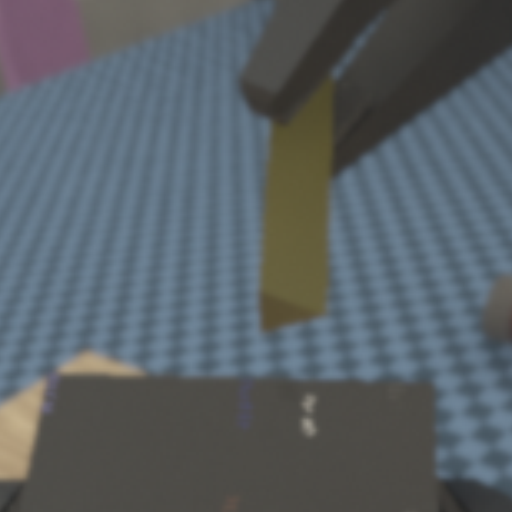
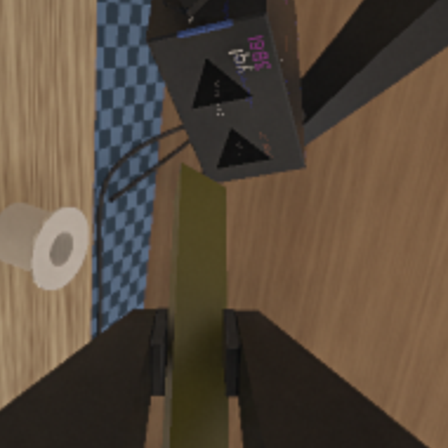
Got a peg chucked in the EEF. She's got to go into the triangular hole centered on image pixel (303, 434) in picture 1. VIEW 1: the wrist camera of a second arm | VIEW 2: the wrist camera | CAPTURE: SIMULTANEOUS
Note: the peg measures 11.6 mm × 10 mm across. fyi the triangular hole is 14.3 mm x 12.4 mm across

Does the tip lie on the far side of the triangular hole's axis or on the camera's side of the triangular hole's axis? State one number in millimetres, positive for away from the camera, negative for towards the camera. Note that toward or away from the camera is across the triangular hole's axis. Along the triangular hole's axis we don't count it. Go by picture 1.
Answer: 5.7
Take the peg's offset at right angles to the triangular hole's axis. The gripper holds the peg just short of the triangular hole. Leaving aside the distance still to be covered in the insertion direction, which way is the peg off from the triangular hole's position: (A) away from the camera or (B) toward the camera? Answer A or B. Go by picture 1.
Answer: A
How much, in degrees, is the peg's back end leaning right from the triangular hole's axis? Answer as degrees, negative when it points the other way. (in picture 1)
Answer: -1
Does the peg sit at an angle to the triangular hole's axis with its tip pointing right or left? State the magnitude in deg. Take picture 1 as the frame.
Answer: right, 1°
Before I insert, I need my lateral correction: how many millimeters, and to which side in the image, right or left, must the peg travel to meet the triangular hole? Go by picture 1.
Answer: 4.0 mm, right
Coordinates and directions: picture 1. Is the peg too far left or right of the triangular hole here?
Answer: left
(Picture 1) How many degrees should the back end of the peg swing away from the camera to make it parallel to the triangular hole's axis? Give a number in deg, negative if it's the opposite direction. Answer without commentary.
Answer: 2
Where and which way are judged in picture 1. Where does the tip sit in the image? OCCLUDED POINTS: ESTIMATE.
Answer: (281,314)
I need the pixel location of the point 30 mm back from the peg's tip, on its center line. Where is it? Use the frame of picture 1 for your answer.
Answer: (289,156)
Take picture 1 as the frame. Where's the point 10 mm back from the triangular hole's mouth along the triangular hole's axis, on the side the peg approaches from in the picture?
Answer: (307,367)
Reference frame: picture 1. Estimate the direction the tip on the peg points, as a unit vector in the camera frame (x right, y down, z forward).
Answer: [-0.05, 0.89, -0.45]
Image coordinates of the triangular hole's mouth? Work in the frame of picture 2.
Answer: (217,88)
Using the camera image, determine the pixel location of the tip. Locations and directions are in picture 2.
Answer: (193,183)
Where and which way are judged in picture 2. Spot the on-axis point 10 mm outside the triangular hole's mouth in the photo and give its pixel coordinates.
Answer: (215,120)
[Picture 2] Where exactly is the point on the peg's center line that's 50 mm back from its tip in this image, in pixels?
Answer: (187,418)
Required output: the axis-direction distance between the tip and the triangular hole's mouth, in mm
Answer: 22.4 mm
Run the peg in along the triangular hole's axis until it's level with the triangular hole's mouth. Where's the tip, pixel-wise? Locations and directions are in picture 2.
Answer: (199,108)
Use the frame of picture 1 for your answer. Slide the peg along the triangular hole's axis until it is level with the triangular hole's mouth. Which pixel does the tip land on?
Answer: (271,452)
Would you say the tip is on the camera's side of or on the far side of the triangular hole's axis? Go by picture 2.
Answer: far side
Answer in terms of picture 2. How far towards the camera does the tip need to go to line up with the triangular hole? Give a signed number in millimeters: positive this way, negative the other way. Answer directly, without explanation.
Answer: 5.9
